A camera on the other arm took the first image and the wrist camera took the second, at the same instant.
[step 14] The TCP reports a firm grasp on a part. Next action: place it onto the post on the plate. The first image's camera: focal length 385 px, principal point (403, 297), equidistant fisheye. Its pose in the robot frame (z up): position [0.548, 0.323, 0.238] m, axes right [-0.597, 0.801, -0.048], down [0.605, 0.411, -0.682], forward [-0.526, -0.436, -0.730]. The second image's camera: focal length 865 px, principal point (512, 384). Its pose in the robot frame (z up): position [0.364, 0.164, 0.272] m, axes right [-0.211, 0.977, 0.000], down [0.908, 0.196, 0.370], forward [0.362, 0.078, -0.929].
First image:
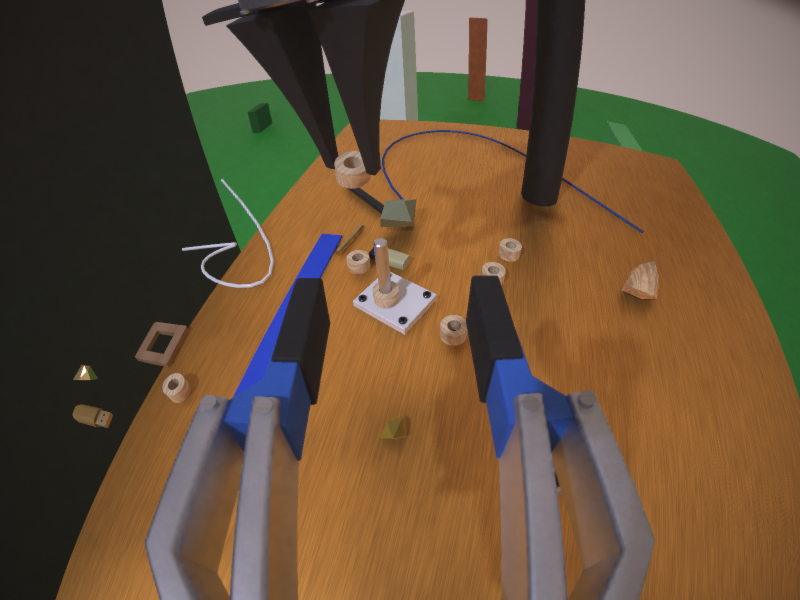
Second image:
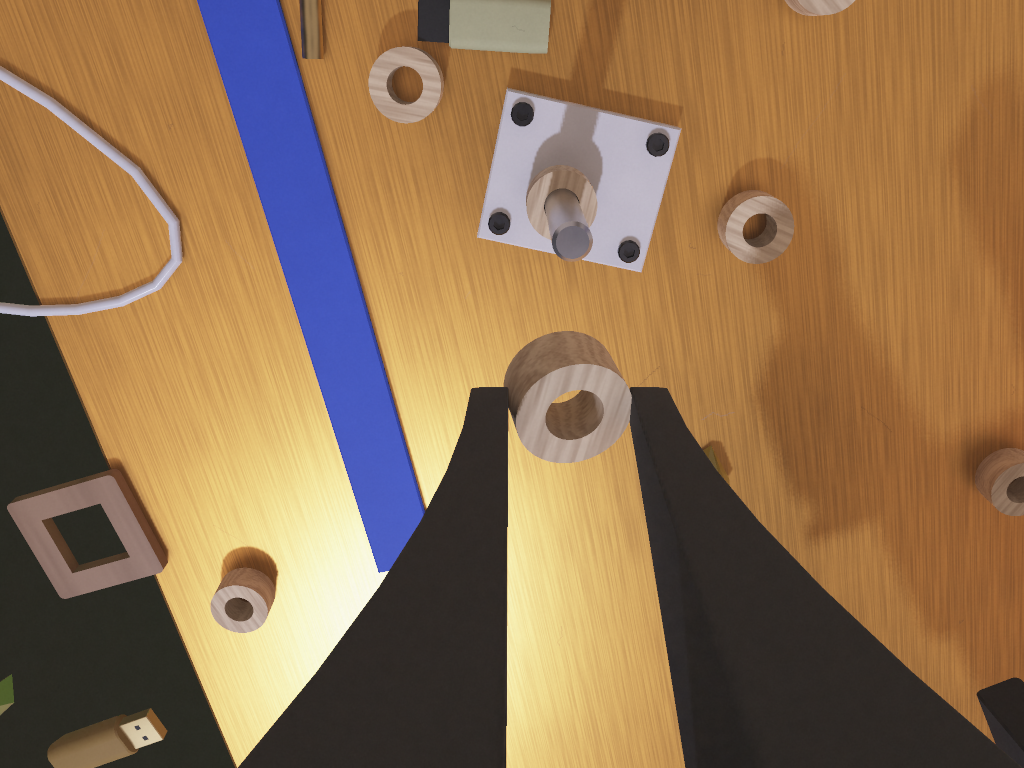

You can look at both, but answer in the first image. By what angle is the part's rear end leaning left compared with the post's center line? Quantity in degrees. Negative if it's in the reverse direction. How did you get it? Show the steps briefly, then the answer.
Leading end at (353, 176)
10 mm back along its center line: (352, 163)
If it were straight, that would be at (351, 160)
The difference has a component of 1.1 px right
At about 1.85 px/mm, that's 1.1 / 1.85 = 0.6 mm
Its rear end leans asin(0.6 / 10) = 3° that way, so its leading end points left
Answer: -3

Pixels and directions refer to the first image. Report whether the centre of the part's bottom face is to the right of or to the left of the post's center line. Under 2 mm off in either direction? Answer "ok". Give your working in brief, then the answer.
Leading end at (353, 176), post at (380, 241)
Gap along the axis ≈ 54.2 mm
Pushed straight on, it lands at (364, 250)
Its miss has a component of 17.0 px left
Scale that way ≈ 1.54 px/mm
Offset = 17.0 / 1.54 = 11.0 mm
Answer: Left

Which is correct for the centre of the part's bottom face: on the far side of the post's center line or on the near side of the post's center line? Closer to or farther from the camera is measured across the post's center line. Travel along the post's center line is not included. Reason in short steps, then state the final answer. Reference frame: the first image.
The first image: leading end at (353, 176), post at (380, 241)
The second image: leading end at (558, 379), post at (572, 242)
Let g be the gap along the axis, d the offset away from the first image's camera, and s the offset to the right in the first image
s ≈ -11.0 mm
In the first image it looks 38.1 mm out along the axis: 0.79 g + 0.62 d + 0.02 s = 38.1
In the second image it looks 21.4 mm out along the axis: 0.23 g - 0.94 d - 0.25 s = 21.4
Solving: g = 53.8 mm, d = -6.7 mm
Answer: Near side

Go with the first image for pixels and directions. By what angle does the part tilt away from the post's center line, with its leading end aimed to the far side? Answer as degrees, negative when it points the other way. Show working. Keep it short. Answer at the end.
Leading end at (353, 176)
10 mm back along its center line: (352, 163)
If it were straight, that would be at (351, 160)
The difference has a component of 2.1 px to the near side
At about 0.8 px/mm, that's 2.1 / 0.8 = 2.6 mm
Its rear end leans asin(2.6 / 10) = 15° that way, so its leading end points to the far side
Answer: 15
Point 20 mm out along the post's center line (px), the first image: (377, 216)
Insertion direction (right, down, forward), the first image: [0.05, 0.68, 0.73]
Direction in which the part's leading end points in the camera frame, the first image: [-0.05, 0.47, 0.88]
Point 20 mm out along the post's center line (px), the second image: (579, 264)
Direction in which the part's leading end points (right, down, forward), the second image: [-0.19, -0.54, 0.82]
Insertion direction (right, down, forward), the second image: [0.00, -0.37, 0.93]
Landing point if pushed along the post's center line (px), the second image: (546, 293)

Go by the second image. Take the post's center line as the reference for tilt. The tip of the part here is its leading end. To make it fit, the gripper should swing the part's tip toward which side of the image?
Right
